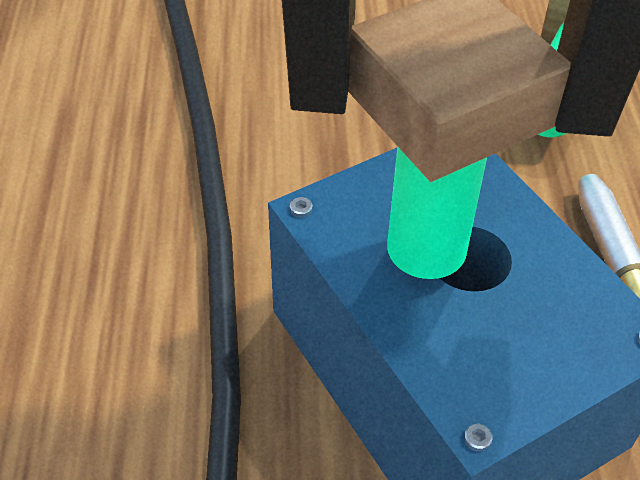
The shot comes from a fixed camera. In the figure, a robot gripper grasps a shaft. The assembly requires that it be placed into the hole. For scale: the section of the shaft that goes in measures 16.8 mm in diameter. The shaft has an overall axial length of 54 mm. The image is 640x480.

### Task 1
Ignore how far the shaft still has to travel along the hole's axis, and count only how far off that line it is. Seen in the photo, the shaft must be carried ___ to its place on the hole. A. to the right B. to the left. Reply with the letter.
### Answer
A
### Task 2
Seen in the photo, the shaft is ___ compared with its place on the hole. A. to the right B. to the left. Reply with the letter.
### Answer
B
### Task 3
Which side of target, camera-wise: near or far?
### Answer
Near.
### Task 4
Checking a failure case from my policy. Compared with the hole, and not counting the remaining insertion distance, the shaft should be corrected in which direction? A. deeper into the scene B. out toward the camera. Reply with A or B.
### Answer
A
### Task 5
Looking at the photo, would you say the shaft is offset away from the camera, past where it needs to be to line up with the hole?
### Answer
No
